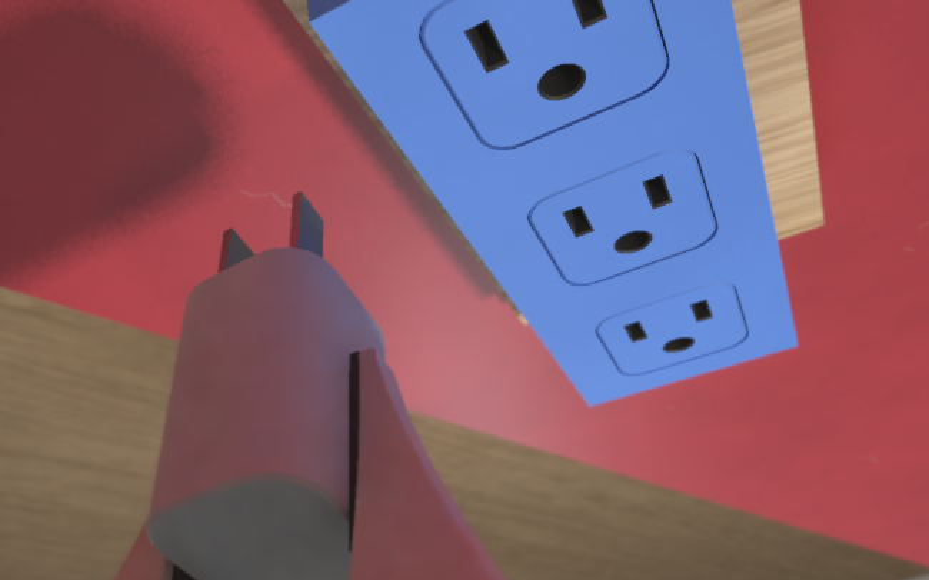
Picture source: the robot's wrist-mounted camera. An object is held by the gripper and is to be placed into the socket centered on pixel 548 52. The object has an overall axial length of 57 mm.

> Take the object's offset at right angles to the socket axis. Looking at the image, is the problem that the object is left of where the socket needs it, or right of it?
It's left of it.
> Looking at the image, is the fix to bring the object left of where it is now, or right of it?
The fix is to bring it right.
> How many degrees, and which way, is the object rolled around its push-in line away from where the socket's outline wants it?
2° counterclockwise.
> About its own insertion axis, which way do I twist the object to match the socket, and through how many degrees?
Clockwise, through 2 degrees.
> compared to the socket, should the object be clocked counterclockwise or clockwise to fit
clockwise
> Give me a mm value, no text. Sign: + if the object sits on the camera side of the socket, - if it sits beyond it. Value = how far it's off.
-27.0
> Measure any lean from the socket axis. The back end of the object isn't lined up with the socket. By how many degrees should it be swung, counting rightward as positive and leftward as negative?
+3°
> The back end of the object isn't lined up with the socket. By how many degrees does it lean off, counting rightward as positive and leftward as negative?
-3°
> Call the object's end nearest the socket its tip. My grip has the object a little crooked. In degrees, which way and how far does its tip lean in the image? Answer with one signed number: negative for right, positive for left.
-3°
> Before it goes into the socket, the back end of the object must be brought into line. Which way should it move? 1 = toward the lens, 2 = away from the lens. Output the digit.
2
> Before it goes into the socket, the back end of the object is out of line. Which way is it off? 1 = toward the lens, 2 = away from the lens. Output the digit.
1
